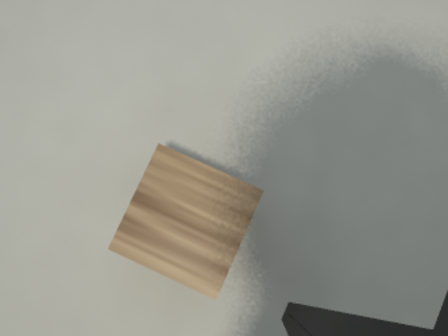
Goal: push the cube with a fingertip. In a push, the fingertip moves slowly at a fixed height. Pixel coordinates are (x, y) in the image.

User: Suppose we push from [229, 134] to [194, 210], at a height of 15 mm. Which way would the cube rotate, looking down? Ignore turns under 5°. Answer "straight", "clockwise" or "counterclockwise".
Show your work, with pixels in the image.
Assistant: In the image, it goes mostly down.
The center of mass is at [188, 221].
The push's line passes through the center of mass.
Pushing down, through the center of mass, slides it with almost no turn.
Answer: straight
